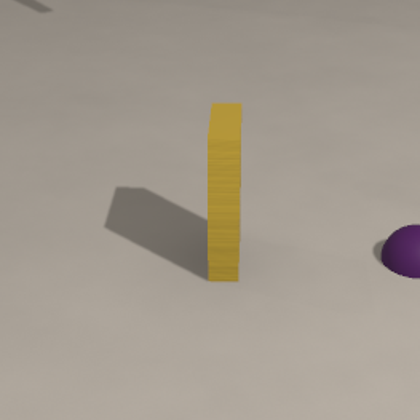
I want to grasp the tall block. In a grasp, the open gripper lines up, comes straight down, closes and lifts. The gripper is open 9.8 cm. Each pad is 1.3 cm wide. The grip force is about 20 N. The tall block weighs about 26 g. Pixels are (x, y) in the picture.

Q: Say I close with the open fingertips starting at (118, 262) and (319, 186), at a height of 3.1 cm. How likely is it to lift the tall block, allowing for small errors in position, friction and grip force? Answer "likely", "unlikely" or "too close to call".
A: unlikely
